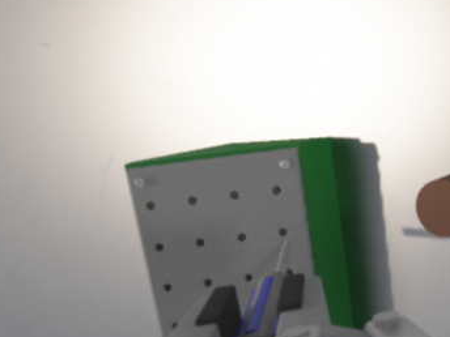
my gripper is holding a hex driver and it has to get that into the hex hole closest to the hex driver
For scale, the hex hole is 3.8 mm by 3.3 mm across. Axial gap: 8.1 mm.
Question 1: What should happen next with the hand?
Tilt the hex driver's back end 2° down in the image, pivoting on its tip. Roll it 3° clockwise, as seen from its back end. Move the hex driver 2.5 mm left and 2.2 mm up in the image. Then slide it straight in.
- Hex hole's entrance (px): (283, 232)
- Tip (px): (288, 242)
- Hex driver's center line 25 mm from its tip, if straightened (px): (284, 258)
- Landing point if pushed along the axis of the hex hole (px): (289, 237)
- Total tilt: 2°
